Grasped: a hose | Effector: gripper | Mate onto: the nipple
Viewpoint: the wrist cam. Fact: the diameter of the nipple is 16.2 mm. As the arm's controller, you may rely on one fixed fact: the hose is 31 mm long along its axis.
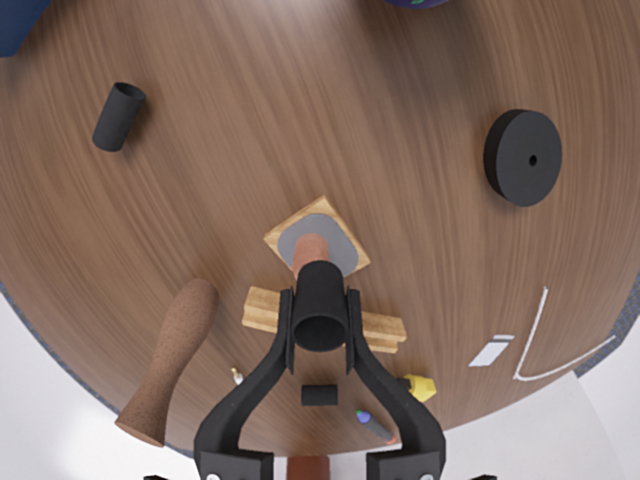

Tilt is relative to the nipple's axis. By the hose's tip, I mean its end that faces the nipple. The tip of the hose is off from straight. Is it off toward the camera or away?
away

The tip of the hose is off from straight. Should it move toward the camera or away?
toward

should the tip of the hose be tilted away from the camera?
no

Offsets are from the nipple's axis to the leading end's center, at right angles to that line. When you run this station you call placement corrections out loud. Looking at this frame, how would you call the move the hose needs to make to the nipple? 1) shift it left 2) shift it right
1

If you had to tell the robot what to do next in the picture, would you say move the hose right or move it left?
I'd say move it left.
